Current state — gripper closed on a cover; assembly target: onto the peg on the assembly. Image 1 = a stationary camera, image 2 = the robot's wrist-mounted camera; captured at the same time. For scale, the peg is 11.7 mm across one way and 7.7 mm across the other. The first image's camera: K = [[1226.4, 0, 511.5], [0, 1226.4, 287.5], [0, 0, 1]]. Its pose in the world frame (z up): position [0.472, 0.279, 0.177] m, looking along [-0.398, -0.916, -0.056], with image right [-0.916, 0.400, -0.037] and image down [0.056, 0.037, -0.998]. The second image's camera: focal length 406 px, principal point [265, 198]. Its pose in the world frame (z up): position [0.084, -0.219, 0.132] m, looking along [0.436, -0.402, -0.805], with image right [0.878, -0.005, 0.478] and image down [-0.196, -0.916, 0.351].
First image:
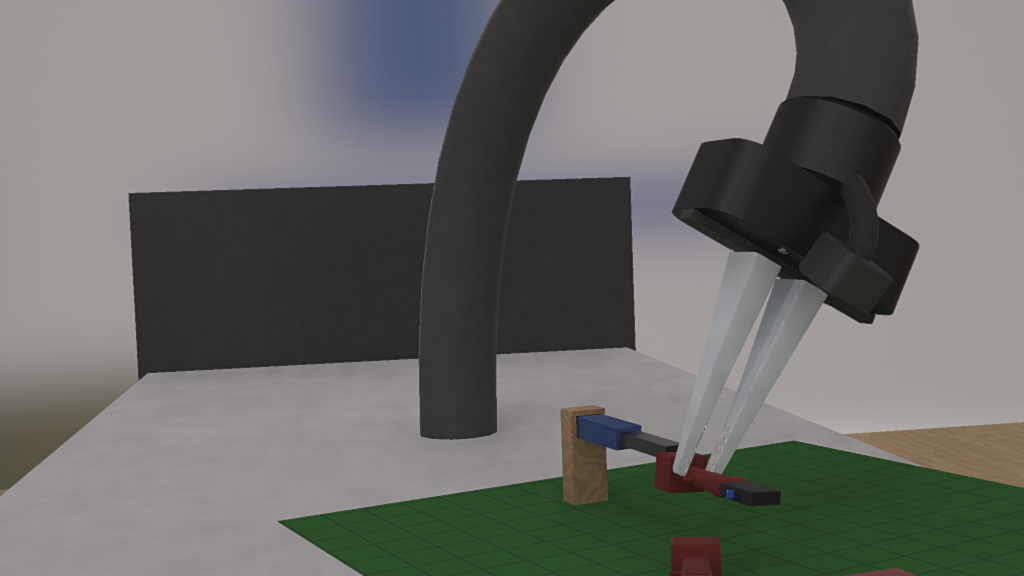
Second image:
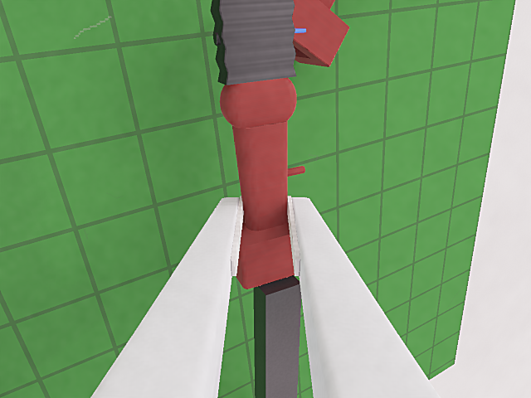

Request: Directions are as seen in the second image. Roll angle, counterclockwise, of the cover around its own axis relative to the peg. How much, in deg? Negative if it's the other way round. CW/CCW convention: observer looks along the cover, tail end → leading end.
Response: -5

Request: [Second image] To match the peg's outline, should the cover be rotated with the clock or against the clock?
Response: against

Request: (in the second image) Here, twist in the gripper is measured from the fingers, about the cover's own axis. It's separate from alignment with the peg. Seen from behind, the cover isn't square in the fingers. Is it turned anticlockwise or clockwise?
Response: anticlockwise

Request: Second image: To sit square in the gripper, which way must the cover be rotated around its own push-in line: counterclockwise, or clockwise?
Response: It must be rotated clockwise, by 23 degrees.

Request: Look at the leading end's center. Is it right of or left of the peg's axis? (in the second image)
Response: Left

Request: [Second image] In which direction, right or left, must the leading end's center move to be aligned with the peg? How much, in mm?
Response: Right, 3 mm

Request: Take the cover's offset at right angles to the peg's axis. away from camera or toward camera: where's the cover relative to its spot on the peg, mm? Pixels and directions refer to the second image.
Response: away from camera, 9 mm

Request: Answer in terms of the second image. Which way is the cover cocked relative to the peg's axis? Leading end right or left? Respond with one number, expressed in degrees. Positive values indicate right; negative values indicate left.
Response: 3

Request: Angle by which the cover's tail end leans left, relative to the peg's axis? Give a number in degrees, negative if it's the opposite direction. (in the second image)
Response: 3

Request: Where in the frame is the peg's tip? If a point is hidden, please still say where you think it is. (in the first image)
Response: [675, 452]

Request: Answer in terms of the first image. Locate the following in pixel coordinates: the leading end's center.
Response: [673, 469]

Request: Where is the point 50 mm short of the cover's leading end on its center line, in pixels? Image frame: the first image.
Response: [729, 487]

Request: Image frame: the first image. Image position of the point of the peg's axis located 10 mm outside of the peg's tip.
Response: [685, 455]

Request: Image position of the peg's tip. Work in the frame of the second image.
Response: [277, 282]

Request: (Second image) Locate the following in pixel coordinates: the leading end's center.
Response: [269, 262]

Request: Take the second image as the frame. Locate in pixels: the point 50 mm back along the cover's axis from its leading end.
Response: [258, 97]

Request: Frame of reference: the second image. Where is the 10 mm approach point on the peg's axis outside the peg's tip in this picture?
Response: [277, 252]

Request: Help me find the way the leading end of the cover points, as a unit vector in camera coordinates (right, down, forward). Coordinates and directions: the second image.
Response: [0.06, 0.91, 0.42]

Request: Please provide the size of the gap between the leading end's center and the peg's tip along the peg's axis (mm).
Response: 1 mm

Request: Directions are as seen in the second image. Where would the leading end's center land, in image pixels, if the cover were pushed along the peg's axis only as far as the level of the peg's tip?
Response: [269, 264]

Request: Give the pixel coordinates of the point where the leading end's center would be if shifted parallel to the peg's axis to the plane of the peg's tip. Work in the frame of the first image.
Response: [672, 469]

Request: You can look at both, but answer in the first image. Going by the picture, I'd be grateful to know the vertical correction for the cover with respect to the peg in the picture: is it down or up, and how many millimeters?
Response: Up, 9 mm

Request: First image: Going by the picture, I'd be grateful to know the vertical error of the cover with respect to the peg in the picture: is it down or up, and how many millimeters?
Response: Down, 9 mm
